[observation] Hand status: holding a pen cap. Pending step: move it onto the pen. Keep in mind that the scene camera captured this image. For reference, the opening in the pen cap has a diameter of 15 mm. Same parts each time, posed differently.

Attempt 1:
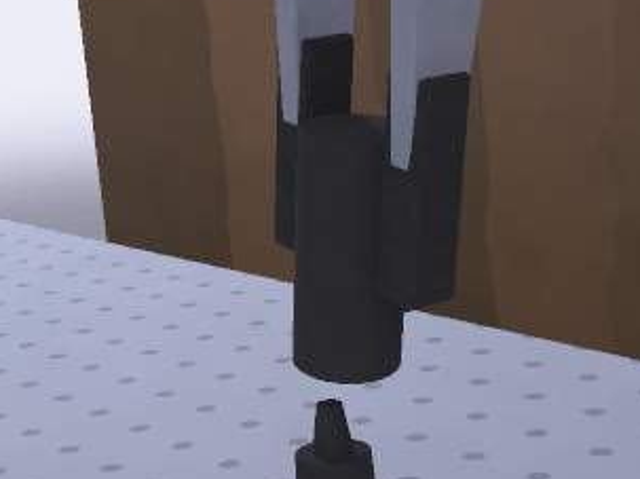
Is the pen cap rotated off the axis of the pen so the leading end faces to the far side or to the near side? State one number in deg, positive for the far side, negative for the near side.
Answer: 9.4

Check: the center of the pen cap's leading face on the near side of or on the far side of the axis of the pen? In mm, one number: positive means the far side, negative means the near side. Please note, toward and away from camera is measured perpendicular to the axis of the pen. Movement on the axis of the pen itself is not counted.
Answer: 3.5

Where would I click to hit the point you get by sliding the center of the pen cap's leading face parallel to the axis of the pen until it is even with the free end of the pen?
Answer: (349, 394)

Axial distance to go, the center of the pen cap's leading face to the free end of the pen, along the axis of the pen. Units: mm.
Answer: 5.9 mm

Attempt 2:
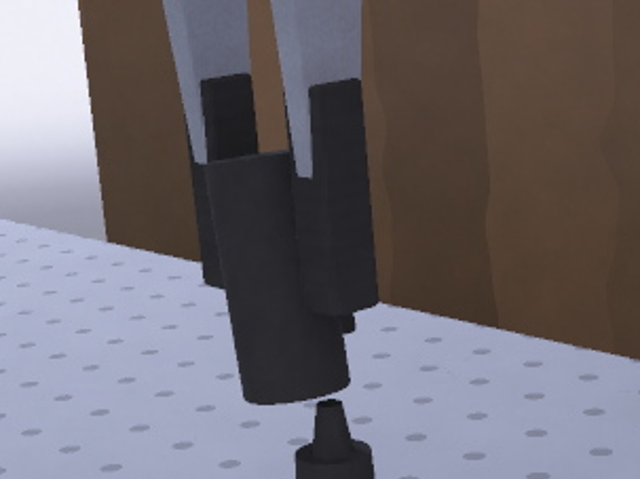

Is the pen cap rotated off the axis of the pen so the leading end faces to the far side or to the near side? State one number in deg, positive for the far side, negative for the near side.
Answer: -6.0

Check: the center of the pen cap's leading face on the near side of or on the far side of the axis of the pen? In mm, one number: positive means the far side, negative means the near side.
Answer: 3.7

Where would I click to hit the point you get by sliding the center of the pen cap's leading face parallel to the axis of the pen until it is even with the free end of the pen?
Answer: (298, 398)

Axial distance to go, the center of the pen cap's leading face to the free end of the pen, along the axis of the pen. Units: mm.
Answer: 1.3 mm

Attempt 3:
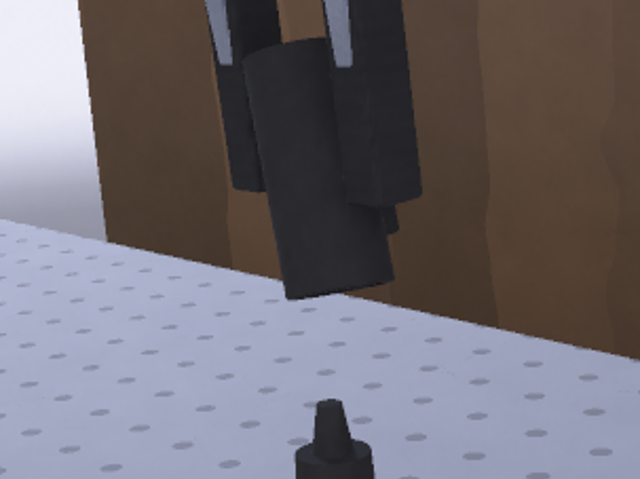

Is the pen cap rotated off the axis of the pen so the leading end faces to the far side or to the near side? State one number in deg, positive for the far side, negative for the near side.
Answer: -15.9

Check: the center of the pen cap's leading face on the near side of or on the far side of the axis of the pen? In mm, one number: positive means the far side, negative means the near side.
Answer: 2.8

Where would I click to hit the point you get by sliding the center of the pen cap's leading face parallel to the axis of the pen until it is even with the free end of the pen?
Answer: (349, 396)

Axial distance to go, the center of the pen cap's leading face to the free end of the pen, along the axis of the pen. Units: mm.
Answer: 17.8 mm

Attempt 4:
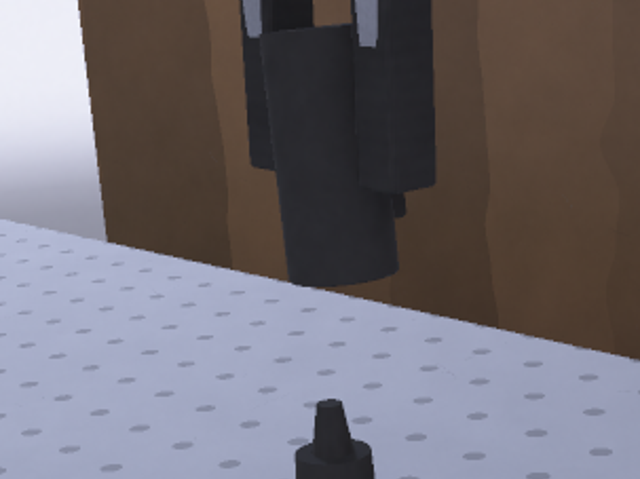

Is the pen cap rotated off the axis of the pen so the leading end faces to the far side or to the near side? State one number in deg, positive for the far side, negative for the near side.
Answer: -2.5

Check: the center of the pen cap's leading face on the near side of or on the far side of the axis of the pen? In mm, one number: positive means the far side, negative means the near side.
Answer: 2.6

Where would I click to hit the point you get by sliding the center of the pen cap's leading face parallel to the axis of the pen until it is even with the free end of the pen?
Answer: (353, 396)

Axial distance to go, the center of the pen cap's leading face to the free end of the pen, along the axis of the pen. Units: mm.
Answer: 20.4 mm

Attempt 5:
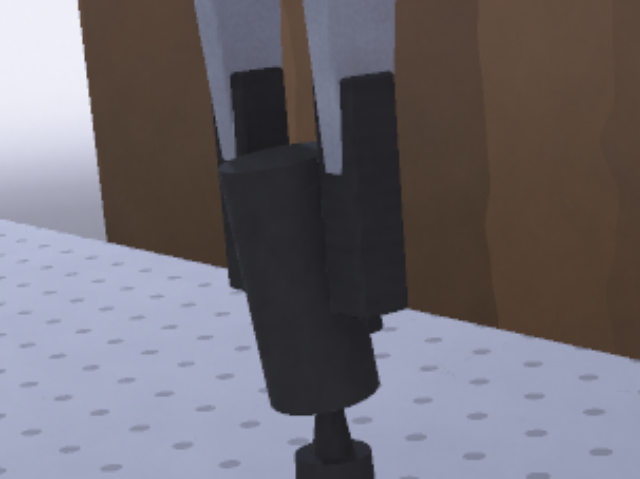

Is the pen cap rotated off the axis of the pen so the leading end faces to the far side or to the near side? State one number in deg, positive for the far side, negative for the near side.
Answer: 2.0

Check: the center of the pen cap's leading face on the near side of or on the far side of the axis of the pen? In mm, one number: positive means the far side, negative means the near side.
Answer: -3.4

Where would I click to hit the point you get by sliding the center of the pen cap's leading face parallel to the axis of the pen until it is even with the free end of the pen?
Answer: (326, 409)

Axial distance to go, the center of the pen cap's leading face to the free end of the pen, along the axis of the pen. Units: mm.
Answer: 2.6 mm

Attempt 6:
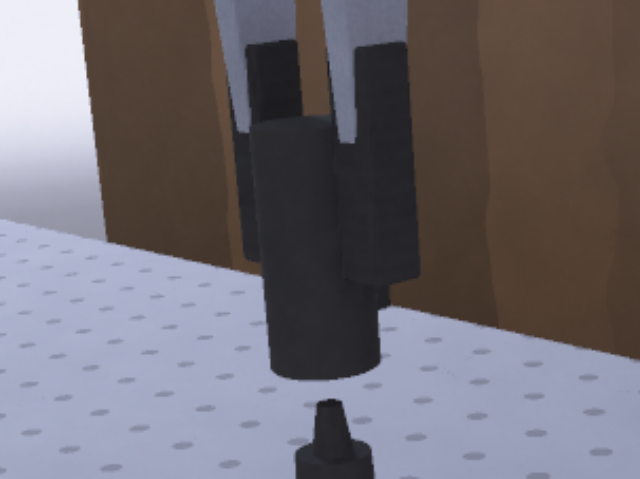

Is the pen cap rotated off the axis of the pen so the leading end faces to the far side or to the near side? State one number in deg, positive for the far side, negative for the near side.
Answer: 0.0

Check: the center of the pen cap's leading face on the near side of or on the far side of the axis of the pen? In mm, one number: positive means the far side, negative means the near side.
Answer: 0.0

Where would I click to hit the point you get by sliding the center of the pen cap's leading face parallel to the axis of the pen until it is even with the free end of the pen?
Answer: (329, 403)

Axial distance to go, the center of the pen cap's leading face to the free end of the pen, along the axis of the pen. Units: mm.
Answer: 6.5 mm

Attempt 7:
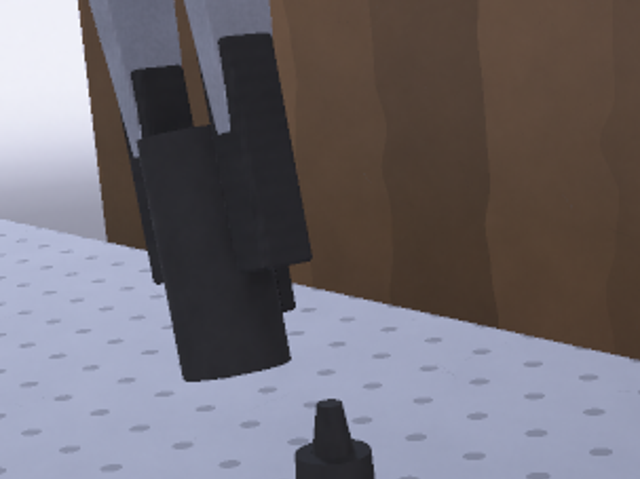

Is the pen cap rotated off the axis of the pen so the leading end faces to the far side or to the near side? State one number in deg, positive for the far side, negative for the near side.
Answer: -10.5

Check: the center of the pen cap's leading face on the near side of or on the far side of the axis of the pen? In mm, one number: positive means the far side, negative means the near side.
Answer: 1.9

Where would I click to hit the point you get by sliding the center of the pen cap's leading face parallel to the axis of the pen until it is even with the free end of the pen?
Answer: (241, 407)

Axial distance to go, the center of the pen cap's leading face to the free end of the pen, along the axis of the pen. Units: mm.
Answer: 6.3 mm

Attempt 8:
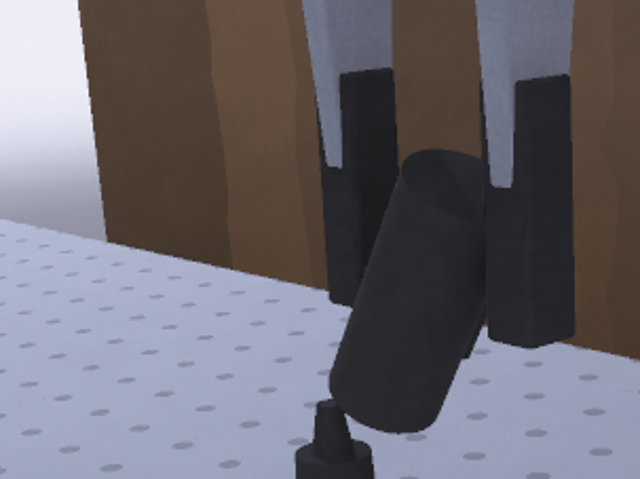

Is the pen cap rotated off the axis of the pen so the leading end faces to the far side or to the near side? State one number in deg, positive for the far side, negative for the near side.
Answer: 23.1

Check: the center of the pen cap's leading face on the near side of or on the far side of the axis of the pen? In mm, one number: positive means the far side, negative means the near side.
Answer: -12.9

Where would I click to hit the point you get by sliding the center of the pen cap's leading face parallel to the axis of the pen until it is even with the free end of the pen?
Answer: (385, 424)

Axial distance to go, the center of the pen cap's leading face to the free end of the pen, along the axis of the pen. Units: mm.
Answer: 4.7 mm
